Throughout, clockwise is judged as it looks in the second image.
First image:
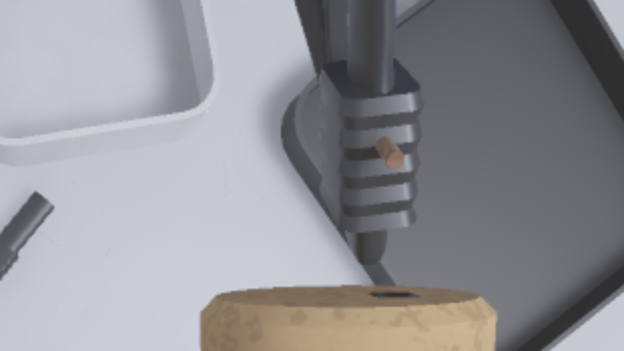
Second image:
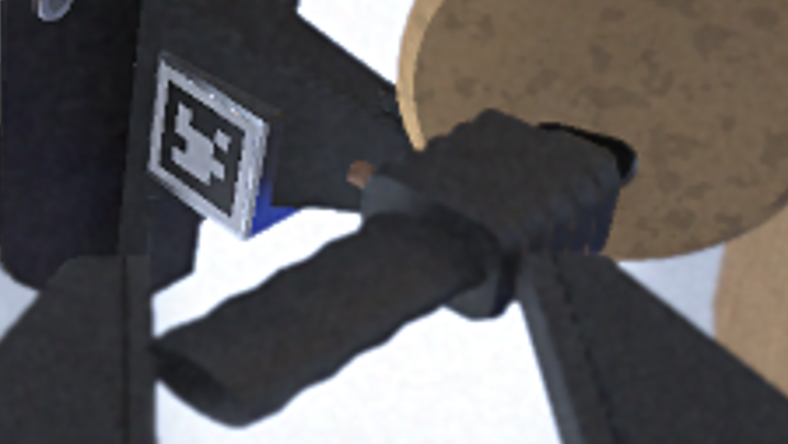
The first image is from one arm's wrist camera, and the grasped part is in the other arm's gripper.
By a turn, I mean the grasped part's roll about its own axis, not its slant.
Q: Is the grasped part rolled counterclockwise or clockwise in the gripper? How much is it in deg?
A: 3.5 degrees clockwise
